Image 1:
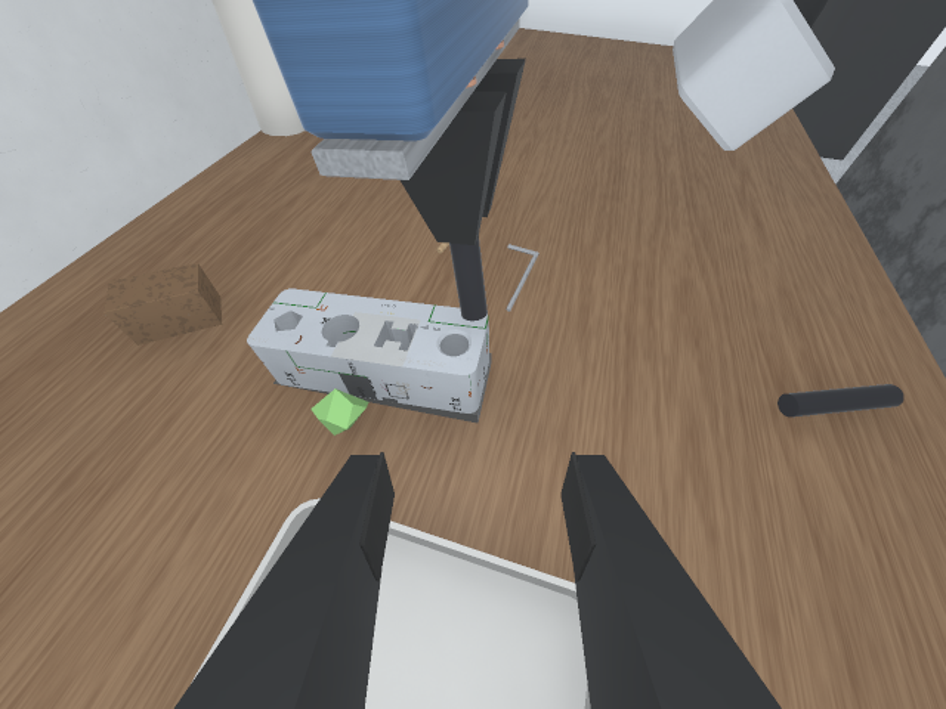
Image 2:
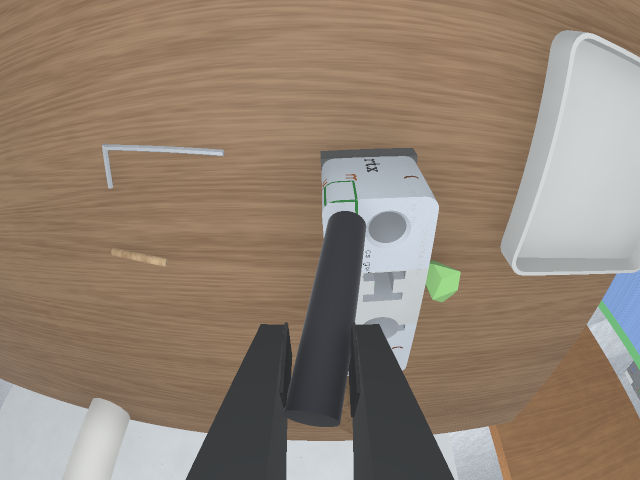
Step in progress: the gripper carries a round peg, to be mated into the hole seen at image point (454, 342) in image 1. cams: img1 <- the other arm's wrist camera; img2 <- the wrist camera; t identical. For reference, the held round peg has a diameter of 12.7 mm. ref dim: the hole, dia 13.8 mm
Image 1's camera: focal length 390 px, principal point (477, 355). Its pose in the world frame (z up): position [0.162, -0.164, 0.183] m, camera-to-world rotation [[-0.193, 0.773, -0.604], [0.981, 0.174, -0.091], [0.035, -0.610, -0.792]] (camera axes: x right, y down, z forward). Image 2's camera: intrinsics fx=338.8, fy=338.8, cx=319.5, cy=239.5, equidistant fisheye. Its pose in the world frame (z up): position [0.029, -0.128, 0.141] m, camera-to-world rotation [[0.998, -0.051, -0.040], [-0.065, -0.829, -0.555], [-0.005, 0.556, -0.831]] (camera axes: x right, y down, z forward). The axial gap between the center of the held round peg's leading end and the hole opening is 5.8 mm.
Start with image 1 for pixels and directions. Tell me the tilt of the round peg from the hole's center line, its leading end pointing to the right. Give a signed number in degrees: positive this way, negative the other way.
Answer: 3

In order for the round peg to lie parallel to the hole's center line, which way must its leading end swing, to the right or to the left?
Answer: Left

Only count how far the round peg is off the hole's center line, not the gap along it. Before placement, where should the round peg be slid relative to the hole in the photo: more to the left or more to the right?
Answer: It should be slid more to the left.

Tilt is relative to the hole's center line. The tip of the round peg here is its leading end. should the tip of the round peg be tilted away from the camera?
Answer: yes

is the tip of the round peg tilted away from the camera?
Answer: no

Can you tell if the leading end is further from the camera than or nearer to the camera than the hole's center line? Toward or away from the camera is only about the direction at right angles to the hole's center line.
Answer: Further

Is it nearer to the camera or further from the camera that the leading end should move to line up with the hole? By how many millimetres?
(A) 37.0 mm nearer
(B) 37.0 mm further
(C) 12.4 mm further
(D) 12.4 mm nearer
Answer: D

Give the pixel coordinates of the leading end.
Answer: (474, 313)

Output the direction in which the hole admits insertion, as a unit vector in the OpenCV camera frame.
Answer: [0.03, 0.62, 0.78]

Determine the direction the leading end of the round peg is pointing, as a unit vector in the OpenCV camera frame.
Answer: [0.11, 0.76, 0.64]

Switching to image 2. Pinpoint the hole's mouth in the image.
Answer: (388, 230)

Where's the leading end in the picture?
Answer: (346, 225)

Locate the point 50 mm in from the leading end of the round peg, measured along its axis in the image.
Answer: (320, 370)

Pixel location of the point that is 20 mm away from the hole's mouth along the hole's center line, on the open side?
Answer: (398, 268)

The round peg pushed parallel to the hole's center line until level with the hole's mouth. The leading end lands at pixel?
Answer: (345, 216)

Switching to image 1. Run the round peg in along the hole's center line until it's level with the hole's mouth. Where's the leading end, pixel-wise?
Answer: (474, 321)
